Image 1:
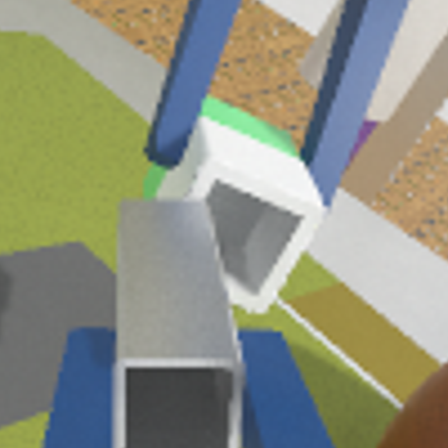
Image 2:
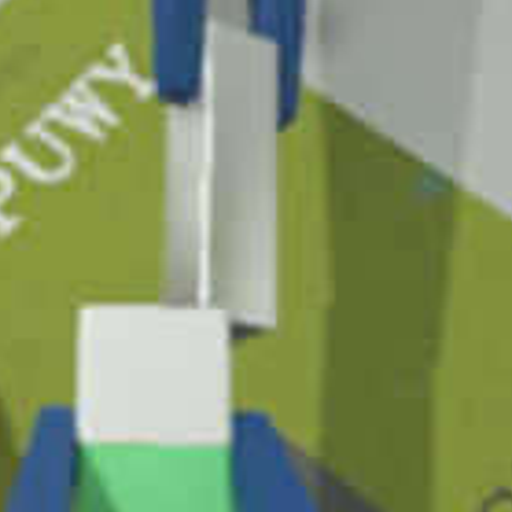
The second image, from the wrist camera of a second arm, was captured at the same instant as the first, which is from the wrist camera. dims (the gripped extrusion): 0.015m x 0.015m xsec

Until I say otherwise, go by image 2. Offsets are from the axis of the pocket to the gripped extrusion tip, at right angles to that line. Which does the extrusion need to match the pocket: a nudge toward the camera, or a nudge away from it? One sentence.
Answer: It needs a nudge toward the camera.
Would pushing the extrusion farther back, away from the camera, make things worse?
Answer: Yes
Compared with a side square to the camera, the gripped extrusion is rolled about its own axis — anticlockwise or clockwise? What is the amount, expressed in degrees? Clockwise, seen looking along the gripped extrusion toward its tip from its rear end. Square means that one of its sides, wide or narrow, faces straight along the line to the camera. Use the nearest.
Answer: Anticlockwise, 32°
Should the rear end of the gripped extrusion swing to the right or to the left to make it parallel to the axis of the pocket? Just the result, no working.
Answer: Left
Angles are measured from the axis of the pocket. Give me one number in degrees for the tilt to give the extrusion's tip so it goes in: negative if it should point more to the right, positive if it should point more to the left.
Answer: -2°
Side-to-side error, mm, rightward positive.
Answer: 11.1 mm
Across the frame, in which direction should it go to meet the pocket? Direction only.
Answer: left
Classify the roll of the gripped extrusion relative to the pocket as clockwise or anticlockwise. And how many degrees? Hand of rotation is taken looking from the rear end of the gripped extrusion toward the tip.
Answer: Anticlockwise, 25°
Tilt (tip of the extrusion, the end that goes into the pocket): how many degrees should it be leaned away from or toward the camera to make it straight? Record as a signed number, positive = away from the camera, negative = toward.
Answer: -2°
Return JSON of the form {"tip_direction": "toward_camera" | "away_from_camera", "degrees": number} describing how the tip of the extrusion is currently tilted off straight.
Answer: {"tip_direction": "away_from_camera", "degrees": 2}
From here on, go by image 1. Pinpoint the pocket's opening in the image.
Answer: (236, 239)
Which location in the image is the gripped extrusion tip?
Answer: (162, 241)
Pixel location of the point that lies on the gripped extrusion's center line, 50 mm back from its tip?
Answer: (176, 395)
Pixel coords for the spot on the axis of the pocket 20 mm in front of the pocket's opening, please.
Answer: (251, 295)
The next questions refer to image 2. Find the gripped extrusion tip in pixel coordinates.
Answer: (216, 331)
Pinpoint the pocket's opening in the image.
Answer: (150, 331)
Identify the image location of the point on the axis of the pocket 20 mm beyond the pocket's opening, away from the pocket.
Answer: (150, 221)
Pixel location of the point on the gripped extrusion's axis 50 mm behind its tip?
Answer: (222, 75)
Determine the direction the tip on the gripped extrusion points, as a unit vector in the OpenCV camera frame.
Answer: [-0.06, 0.97, -0.24]
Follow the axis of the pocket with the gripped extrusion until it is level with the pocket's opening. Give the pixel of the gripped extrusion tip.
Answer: (216, 341)
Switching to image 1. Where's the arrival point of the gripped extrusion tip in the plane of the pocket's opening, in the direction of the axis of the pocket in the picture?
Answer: (162, 236)
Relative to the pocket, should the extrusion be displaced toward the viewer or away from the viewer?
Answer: Away from the viewer
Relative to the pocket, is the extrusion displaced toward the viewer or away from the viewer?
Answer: Toward the viewer
